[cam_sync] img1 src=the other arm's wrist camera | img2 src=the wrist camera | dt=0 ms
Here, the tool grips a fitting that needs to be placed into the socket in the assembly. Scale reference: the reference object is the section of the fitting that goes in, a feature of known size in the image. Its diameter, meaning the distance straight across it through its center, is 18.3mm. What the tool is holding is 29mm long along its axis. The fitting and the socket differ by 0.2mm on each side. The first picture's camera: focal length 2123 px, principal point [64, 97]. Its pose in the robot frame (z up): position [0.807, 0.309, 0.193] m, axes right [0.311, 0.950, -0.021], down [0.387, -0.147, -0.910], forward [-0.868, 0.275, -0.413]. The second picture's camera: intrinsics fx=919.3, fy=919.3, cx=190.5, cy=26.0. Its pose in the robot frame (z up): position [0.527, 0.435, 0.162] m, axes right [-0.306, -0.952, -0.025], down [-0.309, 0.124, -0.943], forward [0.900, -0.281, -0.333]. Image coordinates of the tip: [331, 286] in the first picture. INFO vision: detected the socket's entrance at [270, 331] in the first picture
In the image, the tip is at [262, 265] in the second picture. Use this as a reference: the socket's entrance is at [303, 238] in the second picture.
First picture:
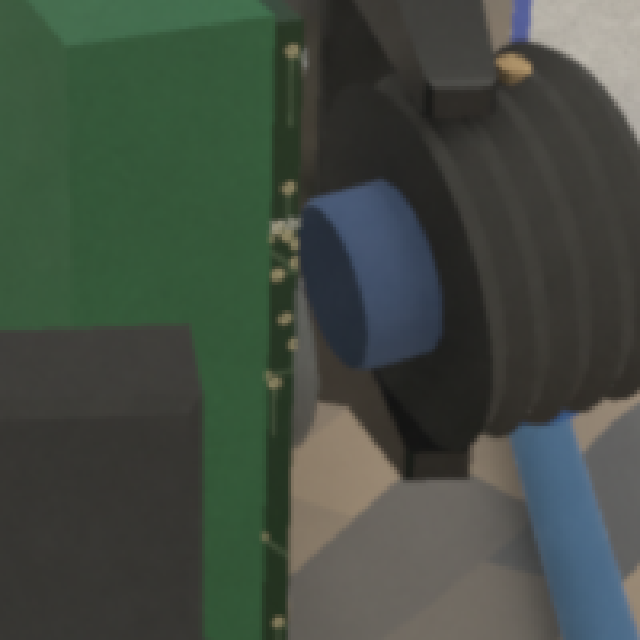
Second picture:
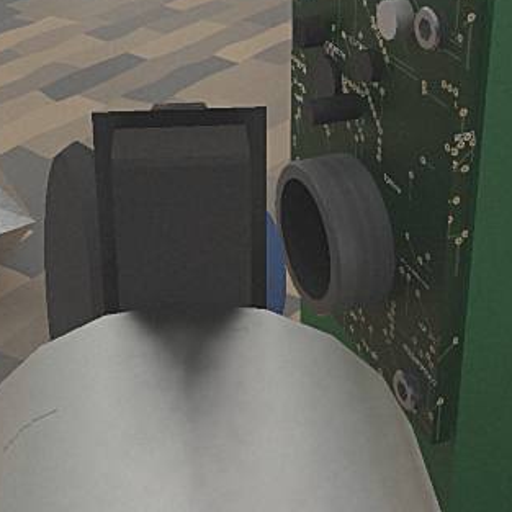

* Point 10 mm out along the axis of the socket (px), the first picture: [361, 314]
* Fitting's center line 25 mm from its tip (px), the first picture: [548, 224]
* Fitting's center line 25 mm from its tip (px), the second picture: [93, 283]
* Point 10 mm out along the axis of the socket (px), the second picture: [243, 251]
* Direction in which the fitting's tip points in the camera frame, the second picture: [0.95, -0.02, 0.31]
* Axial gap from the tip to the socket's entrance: 9.0 mm
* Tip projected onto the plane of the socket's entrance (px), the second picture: [318, 253]
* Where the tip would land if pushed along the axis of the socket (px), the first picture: [249, 302]
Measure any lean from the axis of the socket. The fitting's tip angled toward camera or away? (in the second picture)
away
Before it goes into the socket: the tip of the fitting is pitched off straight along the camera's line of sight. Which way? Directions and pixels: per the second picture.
Away from the lens
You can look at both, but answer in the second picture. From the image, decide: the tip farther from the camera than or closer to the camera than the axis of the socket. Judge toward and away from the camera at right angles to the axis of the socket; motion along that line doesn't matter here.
Closer
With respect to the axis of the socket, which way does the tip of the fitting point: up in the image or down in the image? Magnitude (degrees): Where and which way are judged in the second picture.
Down, 5°
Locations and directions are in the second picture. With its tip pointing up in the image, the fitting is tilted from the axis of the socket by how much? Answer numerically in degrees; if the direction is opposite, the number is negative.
-5
